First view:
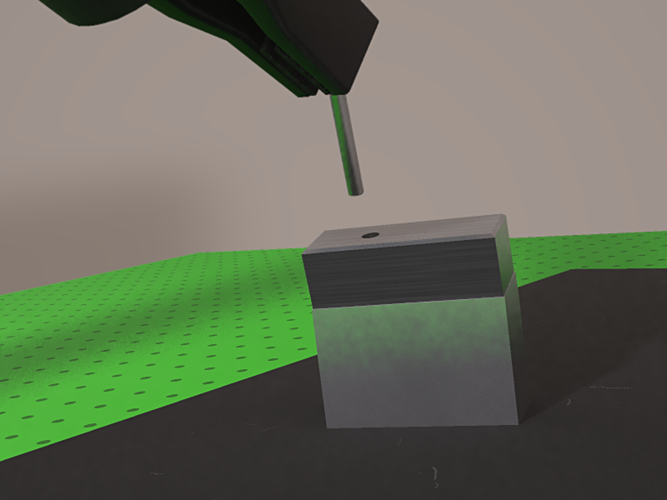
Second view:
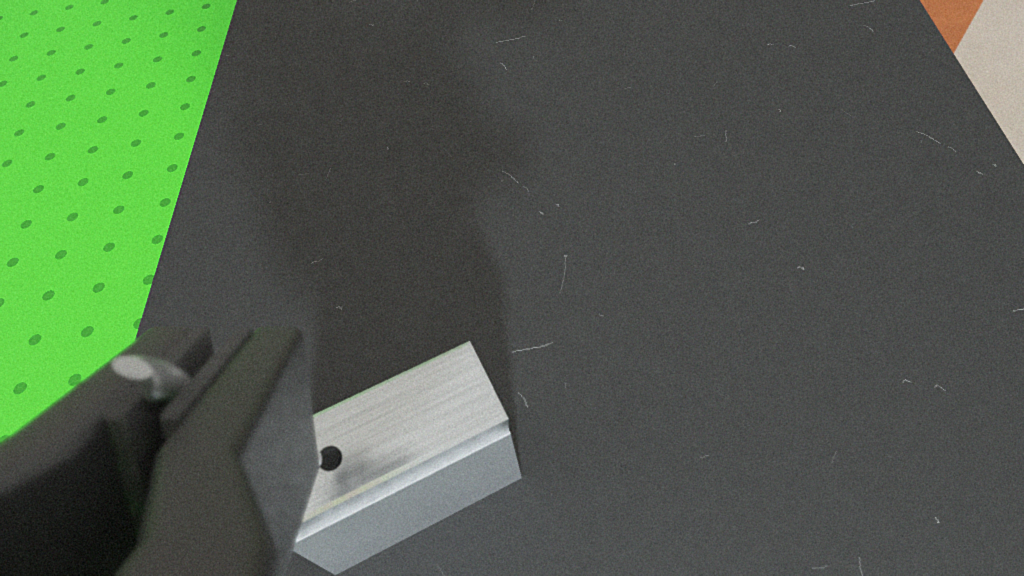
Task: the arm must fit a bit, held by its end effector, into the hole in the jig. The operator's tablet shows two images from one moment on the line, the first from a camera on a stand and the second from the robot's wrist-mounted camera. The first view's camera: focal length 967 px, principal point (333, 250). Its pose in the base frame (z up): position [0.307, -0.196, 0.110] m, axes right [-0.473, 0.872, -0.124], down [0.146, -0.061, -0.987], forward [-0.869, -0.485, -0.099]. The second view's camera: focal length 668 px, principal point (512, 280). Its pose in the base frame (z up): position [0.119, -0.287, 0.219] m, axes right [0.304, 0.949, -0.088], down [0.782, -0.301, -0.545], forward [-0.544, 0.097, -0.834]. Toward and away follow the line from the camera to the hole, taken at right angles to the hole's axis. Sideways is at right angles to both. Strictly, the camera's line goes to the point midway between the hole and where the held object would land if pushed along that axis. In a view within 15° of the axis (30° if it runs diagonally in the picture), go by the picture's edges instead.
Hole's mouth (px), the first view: (370, 235)
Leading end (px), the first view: (356, 194)
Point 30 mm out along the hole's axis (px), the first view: (351, 133)
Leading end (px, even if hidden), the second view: (310, 460)
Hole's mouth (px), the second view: (329, 458)
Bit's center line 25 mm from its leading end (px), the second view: (266, 437)
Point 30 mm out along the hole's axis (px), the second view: (285, 432)
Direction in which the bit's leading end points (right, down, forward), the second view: [0.00, 0.39, 0.92]
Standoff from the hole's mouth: 13.0 mm
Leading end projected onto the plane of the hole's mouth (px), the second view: (327, 469)
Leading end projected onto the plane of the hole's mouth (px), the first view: (364, 237)
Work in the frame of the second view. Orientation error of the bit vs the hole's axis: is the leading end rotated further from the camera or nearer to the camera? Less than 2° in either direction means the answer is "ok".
ok
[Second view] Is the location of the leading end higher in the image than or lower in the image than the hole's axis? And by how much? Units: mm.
2.1 mm lower
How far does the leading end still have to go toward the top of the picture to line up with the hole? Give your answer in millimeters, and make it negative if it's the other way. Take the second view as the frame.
2.1
